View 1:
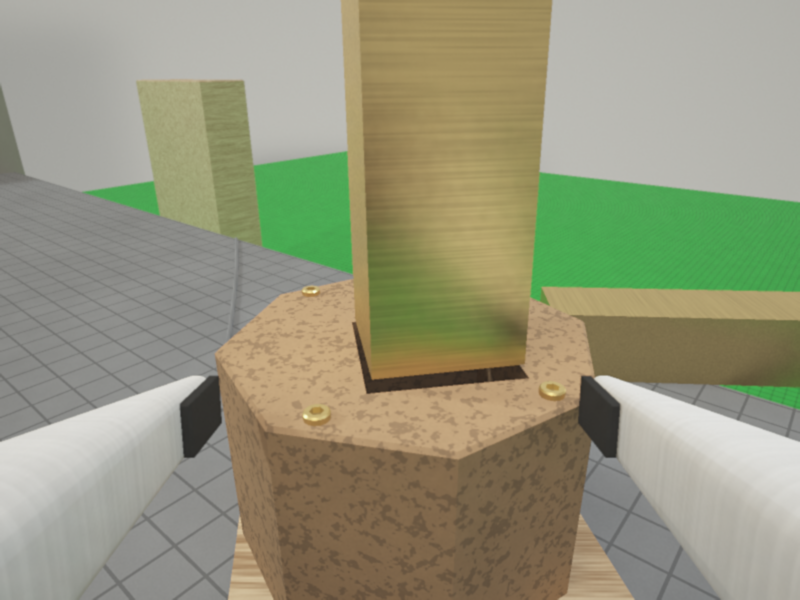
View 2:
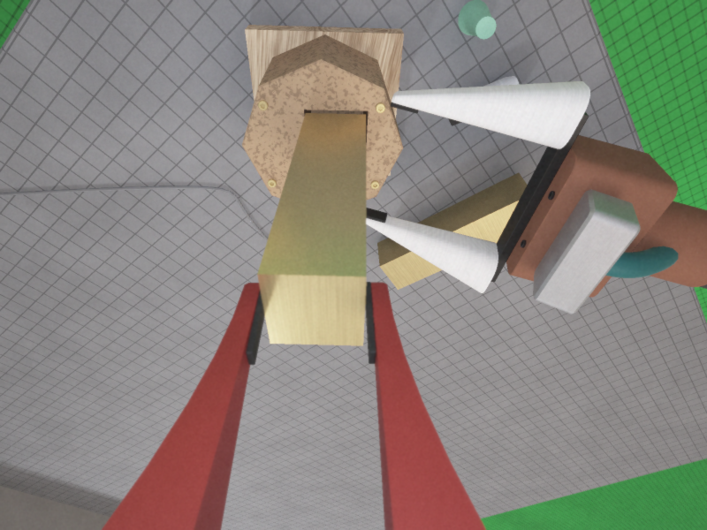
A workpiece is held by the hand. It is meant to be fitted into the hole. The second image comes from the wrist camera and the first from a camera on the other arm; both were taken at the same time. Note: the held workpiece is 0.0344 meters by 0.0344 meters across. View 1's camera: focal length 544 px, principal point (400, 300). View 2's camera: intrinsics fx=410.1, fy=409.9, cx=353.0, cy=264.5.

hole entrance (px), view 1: (431, 347)
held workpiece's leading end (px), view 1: (431, 339)
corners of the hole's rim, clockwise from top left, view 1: (351, 321), (480, 312), (529, 378), (366, 394)
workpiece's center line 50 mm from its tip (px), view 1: (433, 126)
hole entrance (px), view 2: (336, 140)
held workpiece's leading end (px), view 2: (336, 142)
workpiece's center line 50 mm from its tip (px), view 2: (330, 184)
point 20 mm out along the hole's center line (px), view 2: (335, 155)
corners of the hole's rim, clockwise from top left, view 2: (304, 109), (368, 111), (365, 169), (307, 168)
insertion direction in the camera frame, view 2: [-0.02, -0.65, 0.76]
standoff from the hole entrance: 2.3 mm
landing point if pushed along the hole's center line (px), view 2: (336, 140)
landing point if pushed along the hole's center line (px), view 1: (431, 347)
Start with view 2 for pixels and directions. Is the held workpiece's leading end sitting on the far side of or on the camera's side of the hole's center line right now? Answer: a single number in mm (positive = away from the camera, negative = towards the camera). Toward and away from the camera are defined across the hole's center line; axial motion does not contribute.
0.0
